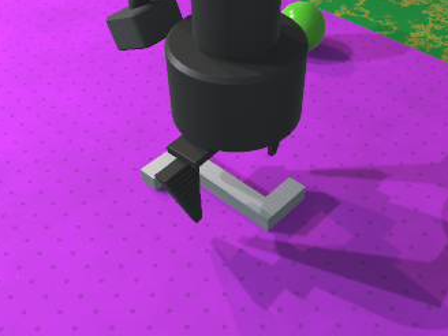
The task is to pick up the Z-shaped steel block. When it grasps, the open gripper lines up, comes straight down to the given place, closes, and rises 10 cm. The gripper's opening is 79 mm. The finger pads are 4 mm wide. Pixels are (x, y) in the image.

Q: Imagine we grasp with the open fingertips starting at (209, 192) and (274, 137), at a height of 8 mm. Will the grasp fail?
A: No.
